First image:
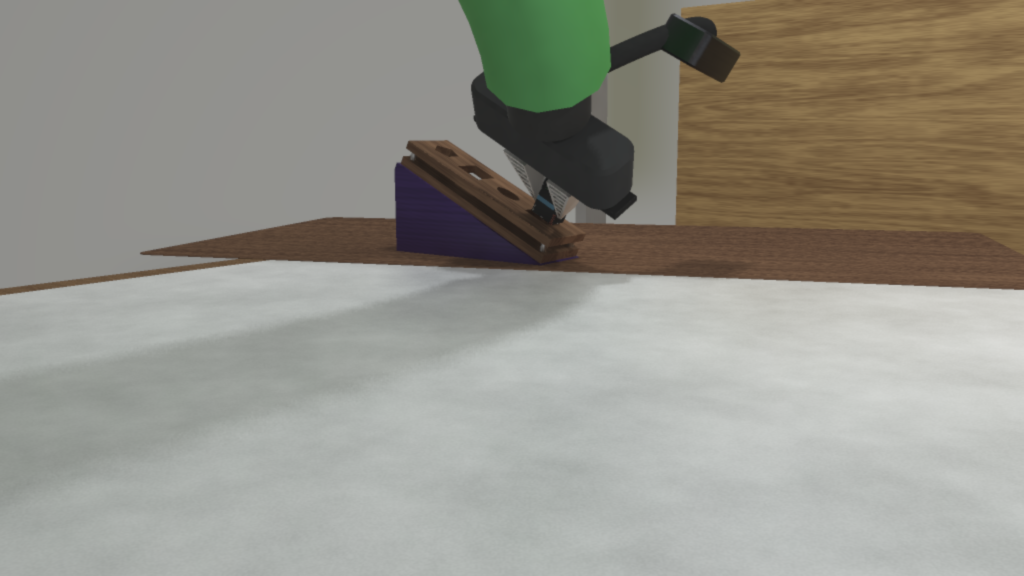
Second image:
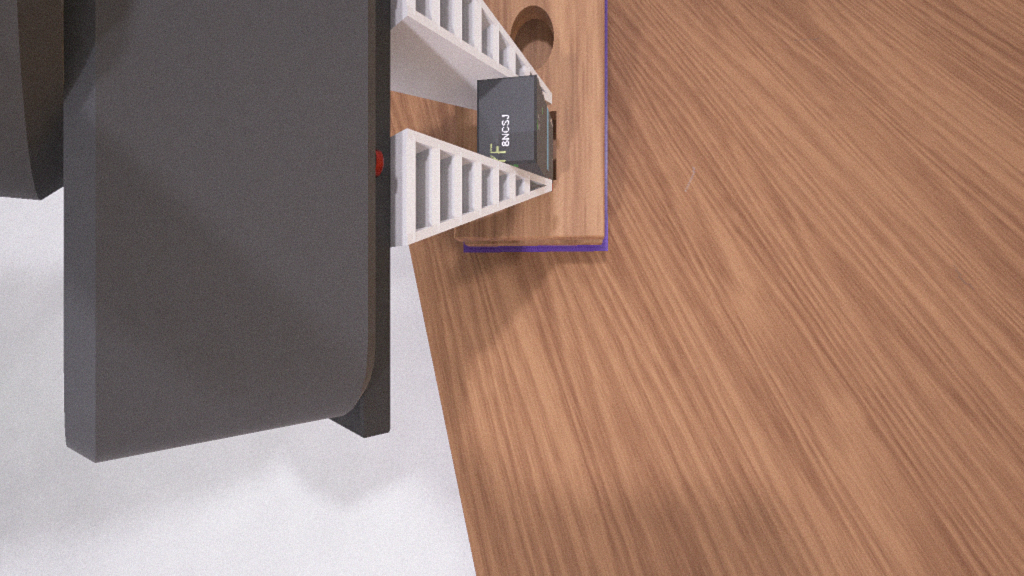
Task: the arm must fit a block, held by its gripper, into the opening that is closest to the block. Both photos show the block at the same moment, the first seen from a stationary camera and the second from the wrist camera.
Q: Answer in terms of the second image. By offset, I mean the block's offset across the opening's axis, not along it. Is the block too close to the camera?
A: Yes.
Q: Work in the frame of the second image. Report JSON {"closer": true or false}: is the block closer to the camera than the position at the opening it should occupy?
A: {"closer": true}
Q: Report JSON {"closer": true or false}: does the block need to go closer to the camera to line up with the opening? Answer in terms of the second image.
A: {"closer": false}
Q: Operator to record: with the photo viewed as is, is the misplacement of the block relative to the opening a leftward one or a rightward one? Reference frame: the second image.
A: Leftward
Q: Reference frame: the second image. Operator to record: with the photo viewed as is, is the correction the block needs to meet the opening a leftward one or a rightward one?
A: Rightward
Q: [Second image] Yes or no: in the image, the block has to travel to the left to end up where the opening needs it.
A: No
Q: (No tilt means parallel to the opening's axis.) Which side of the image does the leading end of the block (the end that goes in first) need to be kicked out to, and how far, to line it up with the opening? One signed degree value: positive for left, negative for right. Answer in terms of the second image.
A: 4°
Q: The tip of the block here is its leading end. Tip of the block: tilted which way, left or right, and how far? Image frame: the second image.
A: 4° to the right
